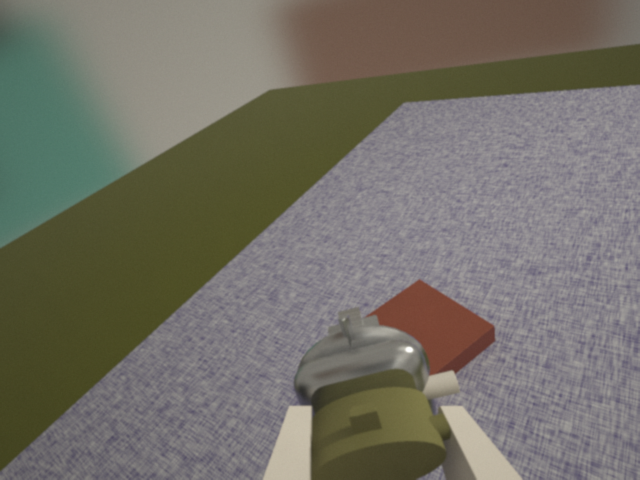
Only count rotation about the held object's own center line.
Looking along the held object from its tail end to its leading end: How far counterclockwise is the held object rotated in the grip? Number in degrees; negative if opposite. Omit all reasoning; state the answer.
+16
